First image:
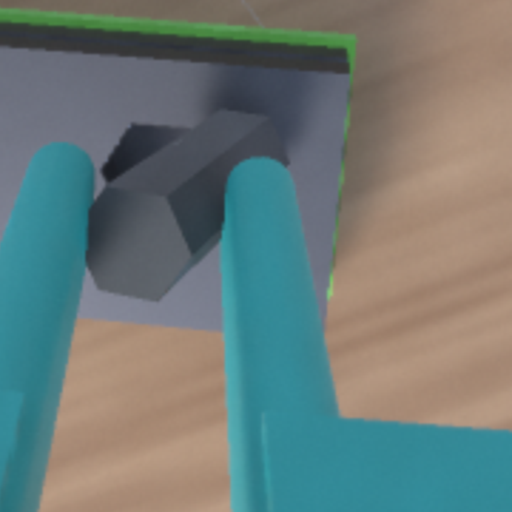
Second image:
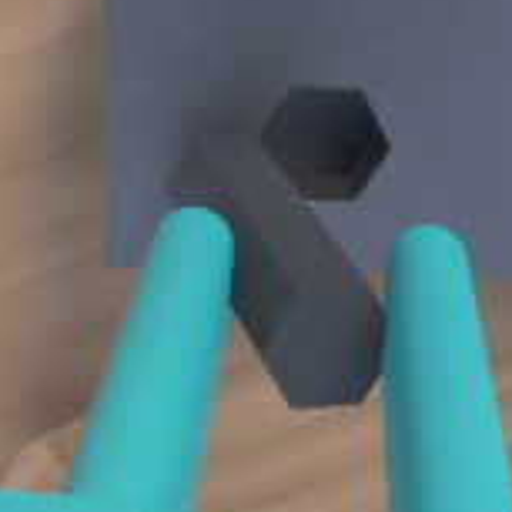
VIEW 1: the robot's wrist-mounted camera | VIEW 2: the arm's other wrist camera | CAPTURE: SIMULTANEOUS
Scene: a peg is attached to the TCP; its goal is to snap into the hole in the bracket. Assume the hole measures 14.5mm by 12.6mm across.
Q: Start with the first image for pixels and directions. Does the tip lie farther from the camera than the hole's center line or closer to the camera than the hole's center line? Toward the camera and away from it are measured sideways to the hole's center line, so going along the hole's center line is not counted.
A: Closer
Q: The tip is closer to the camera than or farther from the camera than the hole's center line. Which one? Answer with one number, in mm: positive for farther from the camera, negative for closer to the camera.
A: -6
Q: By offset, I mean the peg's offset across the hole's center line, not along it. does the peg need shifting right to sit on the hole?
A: no
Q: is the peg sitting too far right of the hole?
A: yes
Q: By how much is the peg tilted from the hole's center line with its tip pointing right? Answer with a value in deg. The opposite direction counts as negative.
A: 13
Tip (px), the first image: [241, 155]
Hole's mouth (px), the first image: [157, 175]
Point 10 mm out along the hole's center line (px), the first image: [147, 197]
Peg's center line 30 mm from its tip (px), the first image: [159, 221]
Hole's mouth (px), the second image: [322, 146]
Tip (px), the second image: [221, 184]
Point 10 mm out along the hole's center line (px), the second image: [328, 182]
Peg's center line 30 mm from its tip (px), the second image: [303, 308]
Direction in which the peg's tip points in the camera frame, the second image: [-0.27, -0.39, 0.88]
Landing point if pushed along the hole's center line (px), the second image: [221, 178]
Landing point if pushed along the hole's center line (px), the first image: [241, 152]
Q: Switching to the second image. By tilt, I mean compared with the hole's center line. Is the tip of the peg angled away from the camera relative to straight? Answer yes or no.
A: no
